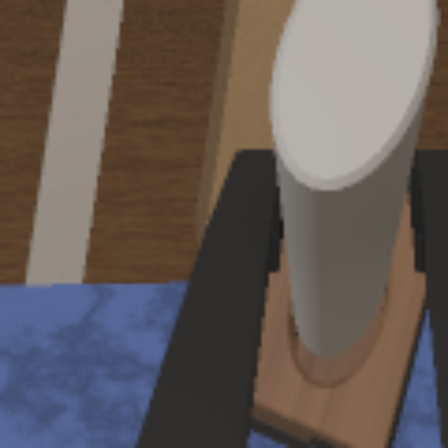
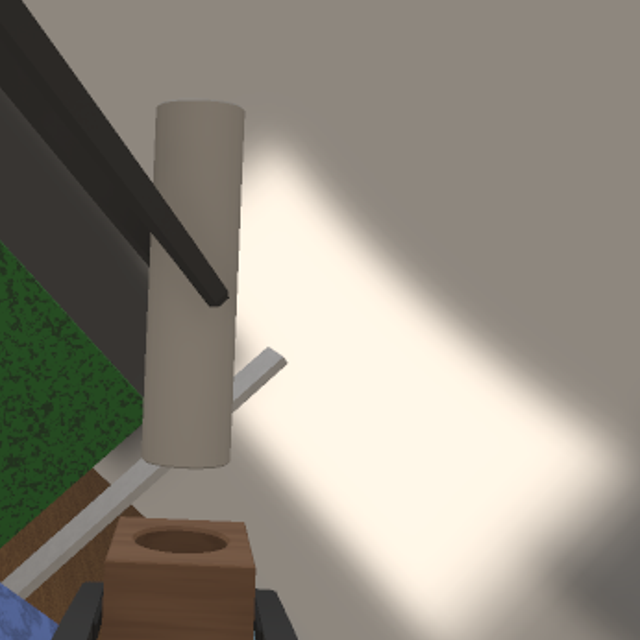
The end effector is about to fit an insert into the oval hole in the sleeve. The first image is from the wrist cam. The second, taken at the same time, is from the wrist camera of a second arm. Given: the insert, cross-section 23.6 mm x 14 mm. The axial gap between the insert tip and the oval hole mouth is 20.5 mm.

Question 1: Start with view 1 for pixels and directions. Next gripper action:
It's lined up and straight, so guide it straight in.
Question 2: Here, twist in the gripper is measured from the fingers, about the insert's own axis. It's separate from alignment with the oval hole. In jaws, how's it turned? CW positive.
+18.9°
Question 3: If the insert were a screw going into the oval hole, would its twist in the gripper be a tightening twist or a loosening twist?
It would be a tightening twist of 18.9 degrees.
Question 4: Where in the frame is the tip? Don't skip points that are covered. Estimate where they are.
(343, 266)
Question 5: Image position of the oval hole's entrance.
(342, 294)
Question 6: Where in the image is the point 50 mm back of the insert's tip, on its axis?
(348, 178)
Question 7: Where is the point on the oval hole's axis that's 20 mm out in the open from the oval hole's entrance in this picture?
(343, 269)
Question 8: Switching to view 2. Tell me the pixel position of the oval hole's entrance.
(181, 538)
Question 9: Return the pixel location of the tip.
(185, 461)
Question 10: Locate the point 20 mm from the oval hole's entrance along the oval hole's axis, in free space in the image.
(184, 463)
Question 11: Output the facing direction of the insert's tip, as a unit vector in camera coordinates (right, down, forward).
[-0.04, 1.00, 0.00]
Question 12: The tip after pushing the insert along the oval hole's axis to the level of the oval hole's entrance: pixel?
(182, 538)
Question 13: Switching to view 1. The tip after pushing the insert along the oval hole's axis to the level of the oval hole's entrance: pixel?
(342, 292)
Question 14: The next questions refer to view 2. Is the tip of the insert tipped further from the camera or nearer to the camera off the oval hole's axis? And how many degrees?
further, 0.2°
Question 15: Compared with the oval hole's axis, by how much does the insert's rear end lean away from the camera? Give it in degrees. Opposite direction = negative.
-0.2
